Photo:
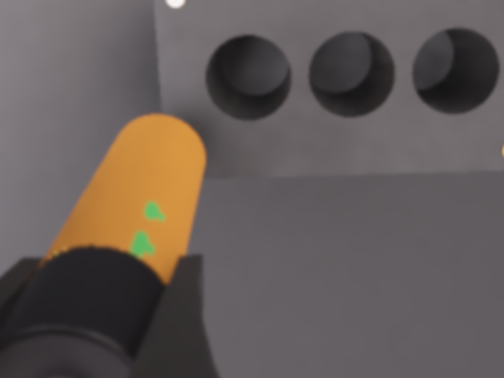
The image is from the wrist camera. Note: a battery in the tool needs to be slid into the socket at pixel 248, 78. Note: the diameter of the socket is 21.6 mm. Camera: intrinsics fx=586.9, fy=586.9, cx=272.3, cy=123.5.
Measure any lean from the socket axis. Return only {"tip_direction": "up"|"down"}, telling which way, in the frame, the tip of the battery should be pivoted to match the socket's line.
{"tip_direction": "down"}
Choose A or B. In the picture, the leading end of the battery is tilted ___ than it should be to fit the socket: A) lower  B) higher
B
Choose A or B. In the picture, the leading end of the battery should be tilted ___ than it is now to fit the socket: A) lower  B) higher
A
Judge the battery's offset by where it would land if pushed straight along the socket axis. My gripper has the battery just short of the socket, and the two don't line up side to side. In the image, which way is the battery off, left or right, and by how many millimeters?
Left, 19.9 mm
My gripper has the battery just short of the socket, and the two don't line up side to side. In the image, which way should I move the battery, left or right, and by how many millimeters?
Right, 19.9 mm
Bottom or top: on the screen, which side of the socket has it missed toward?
bottom
